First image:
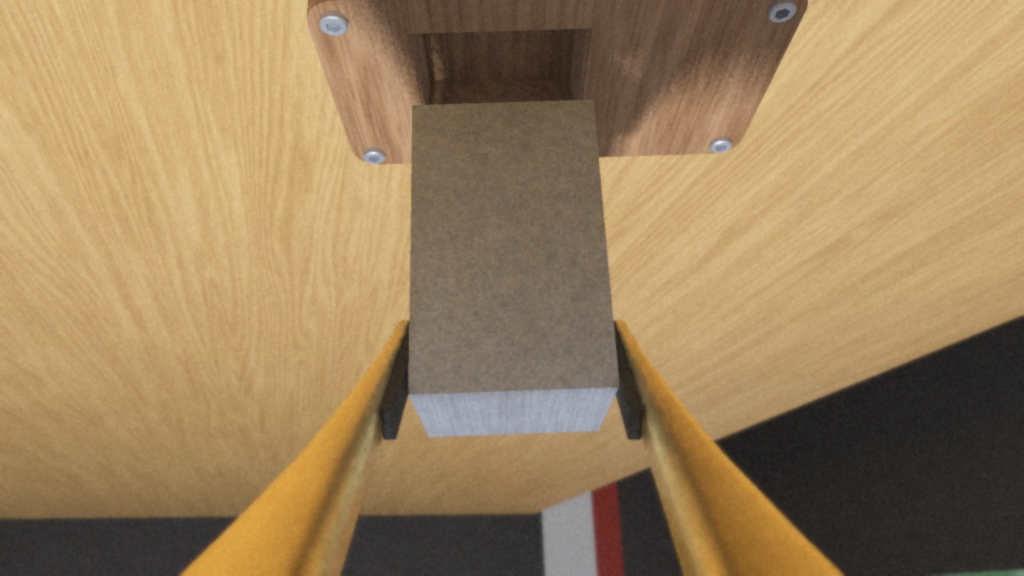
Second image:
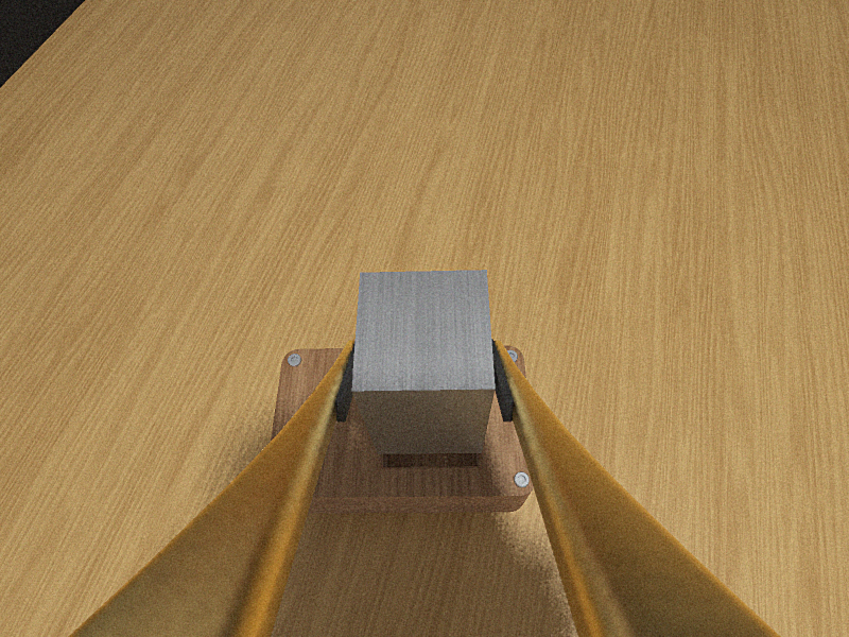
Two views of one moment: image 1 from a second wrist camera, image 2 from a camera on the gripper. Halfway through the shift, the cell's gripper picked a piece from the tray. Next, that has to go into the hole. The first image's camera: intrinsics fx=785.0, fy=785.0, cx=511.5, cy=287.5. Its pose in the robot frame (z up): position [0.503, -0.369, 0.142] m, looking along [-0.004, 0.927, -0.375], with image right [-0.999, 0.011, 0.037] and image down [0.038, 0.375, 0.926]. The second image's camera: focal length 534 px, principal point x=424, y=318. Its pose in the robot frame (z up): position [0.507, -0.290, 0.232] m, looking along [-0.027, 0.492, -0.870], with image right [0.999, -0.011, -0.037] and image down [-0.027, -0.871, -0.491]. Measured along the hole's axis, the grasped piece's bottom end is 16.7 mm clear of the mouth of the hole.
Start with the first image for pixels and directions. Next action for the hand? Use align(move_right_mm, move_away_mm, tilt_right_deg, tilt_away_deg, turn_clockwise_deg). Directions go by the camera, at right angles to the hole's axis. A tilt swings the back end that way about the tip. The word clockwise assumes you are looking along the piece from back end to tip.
align(0.0, 0.0, 0, 0, 0)
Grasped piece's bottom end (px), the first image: x=503, y=151
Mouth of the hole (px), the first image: x=501, y=87
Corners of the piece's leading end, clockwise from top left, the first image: x=412, y=105, x=593, y=99, x=579, y=188, x=429, y=193
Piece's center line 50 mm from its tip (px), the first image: x=512, y=372
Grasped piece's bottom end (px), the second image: x=429, y=404
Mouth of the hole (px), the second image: x=430, y=419
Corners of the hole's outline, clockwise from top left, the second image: x=385, y=377, x=475, y=375, x=479, y=465, x=382, y=466
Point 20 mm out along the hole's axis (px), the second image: x=429, y=400
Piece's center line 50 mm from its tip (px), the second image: x=424, y=341
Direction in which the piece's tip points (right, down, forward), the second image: [0.04, 0.49, 0.87]
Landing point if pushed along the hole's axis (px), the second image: x=430, y=419
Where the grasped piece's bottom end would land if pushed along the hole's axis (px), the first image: x=501, y=87
